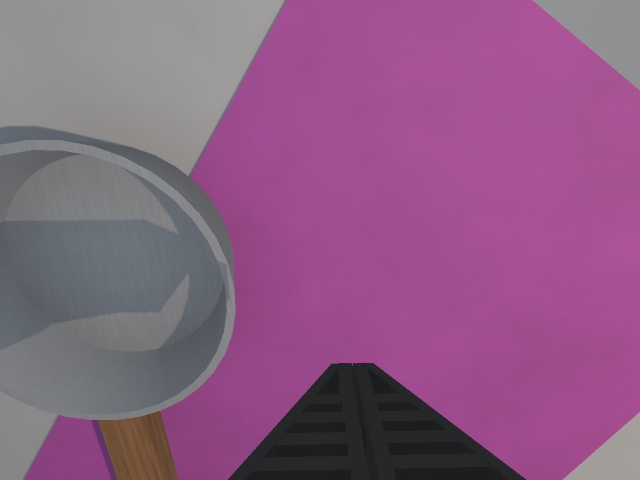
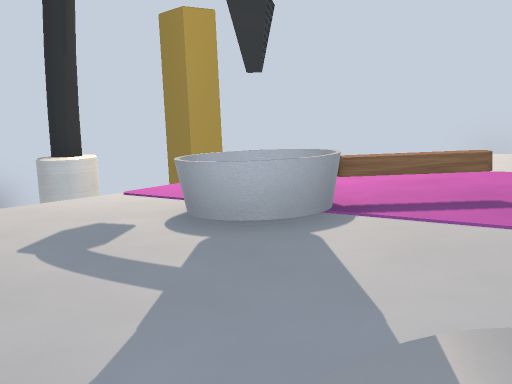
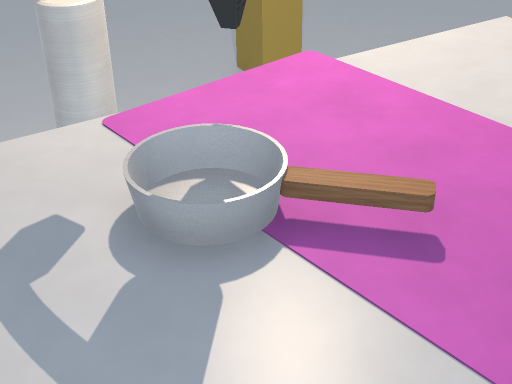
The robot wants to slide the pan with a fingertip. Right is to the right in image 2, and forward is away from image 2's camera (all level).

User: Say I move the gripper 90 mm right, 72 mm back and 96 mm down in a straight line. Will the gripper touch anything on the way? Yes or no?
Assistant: No
